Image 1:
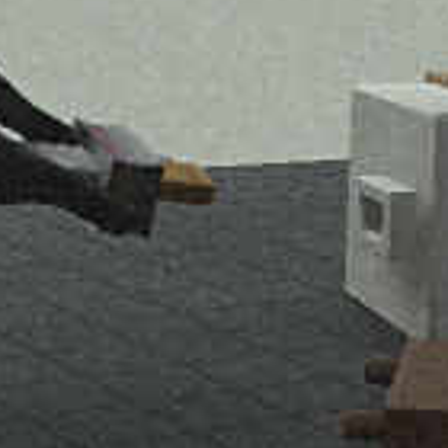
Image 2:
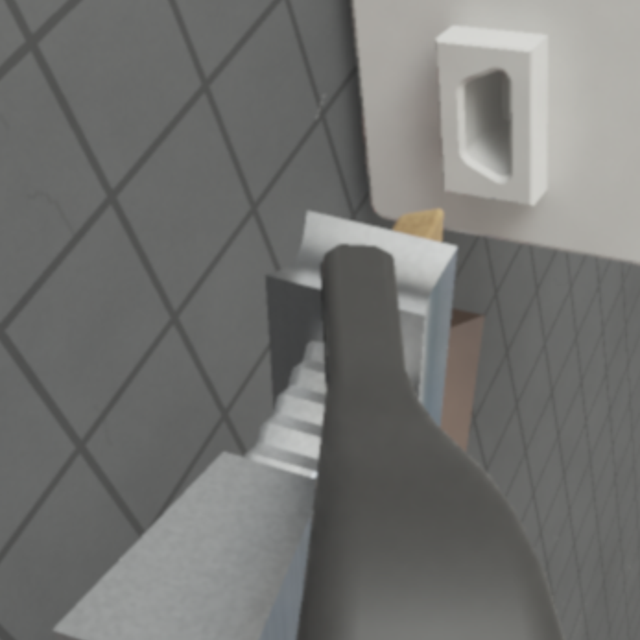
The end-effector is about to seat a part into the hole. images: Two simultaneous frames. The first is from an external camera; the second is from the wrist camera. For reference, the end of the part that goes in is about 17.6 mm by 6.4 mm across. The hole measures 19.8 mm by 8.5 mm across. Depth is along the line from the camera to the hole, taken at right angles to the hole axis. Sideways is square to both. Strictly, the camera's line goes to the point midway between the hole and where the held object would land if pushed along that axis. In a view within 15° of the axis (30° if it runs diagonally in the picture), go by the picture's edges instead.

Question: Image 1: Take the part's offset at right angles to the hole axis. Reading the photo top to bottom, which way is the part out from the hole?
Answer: Toward the top
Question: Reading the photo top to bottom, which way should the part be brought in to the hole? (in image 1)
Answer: Toward the bottom
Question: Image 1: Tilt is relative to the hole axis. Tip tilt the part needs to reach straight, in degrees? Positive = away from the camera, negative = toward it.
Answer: -9°
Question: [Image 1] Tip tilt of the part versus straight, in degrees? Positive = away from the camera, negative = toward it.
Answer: +9°
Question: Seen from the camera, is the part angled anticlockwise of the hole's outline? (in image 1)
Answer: No
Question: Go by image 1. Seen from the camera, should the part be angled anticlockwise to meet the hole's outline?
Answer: Yes
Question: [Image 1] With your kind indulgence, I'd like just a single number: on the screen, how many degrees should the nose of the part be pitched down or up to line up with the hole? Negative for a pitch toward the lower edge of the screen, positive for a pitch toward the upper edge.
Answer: +6°
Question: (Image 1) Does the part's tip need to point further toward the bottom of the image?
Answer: No
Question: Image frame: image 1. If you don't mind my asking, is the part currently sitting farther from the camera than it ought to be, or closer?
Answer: closer
